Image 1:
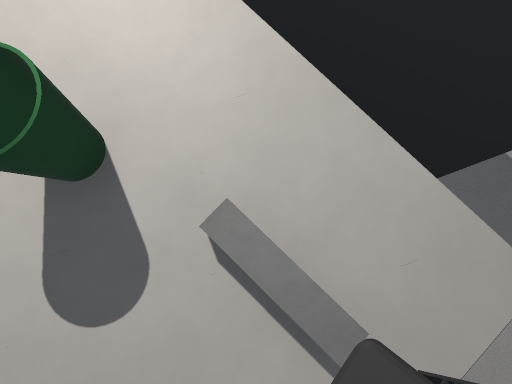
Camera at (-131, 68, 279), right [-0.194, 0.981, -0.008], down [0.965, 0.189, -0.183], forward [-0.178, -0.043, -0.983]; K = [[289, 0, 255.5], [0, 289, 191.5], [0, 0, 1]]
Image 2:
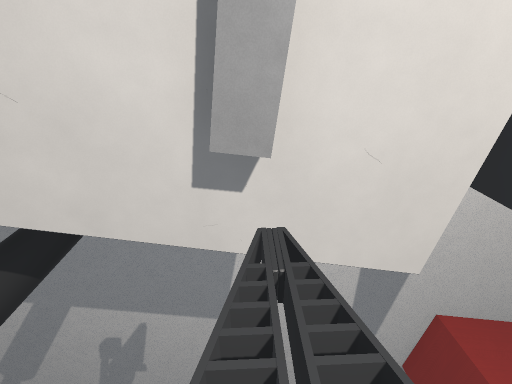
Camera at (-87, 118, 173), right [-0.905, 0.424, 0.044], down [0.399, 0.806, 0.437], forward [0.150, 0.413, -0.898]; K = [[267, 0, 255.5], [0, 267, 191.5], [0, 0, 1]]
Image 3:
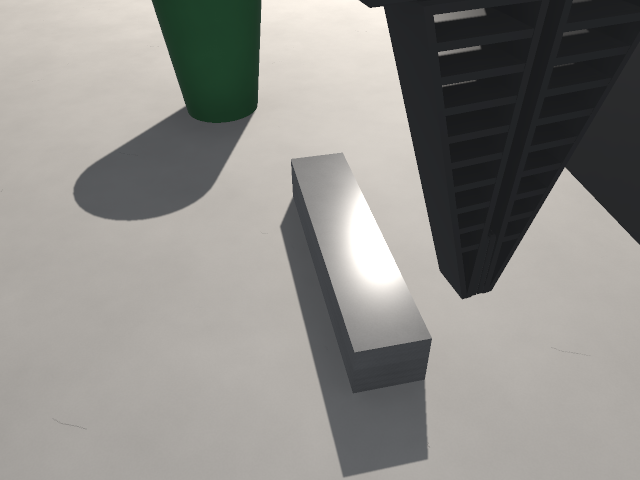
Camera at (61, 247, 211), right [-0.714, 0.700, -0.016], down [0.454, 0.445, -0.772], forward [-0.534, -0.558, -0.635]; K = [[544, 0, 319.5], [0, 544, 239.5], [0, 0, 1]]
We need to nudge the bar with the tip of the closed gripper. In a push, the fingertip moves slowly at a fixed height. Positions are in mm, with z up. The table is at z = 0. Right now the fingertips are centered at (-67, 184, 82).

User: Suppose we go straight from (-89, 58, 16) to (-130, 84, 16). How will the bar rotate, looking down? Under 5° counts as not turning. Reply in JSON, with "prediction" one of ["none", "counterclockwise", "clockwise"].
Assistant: {"prediction": "clockwise"}
